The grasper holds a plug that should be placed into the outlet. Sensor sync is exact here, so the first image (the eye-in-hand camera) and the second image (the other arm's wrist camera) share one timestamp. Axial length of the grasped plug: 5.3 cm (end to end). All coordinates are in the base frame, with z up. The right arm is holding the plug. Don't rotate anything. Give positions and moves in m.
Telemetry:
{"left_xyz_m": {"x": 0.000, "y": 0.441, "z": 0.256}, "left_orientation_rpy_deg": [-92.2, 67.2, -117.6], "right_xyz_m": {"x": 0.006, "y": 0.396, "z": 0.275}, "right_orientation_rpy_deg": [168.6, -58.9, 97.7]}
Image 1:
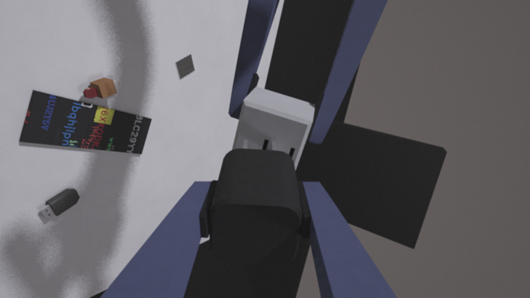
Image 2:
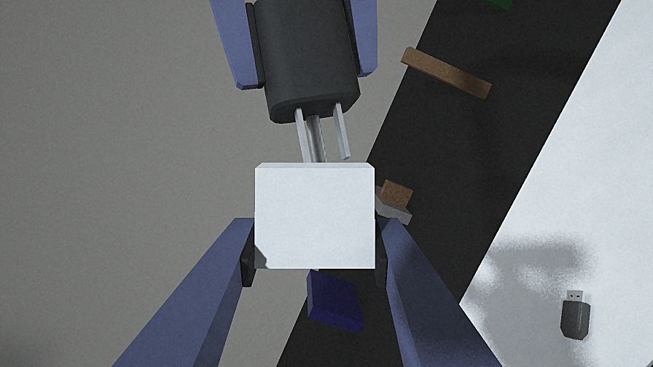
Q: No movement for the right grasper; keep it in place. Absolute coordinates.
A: {"x": 0.006, "y": 0.396, "z": 0.275}
